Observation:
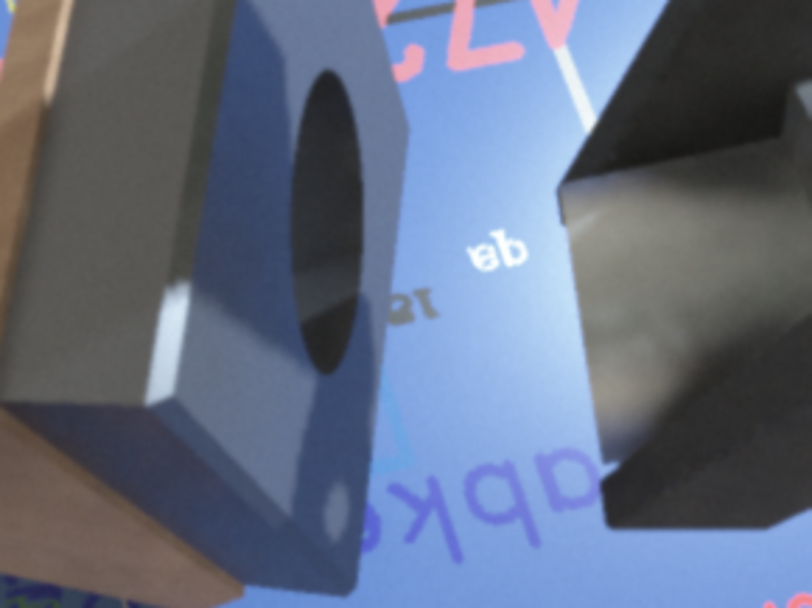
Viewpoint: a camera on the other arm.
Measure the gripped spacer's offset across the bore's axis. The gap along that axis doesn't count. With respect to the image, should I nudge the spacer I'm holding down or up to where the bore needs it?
up
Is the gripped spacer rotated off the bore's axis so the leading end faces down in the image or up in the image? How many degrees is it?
Down, 10 degrees
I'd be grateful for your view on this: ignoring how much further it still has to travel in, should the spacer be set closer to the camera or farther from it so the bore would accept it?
closer
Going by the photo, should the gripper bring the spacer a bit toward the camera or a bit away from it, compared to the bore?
A bit toward the camera, 9 mm.
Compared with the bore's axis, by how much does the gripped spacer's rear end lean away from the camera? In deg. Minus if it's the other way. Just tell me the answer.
+3
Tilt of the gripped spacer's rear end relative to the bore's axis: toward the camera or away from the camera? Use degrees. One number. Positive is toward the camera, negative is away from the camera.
-3
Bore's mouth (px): (331, 225)
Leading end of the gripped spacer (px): (581, 325)
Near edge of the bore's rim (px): (290, 220)
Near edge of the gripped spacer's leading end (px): (580, 330)
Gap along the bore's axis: 26 mm
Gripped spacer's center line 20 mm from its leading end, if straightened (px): (804, 322)
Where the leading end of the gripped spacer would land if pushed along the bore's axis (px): (347, 327)
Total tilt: 10 degrees
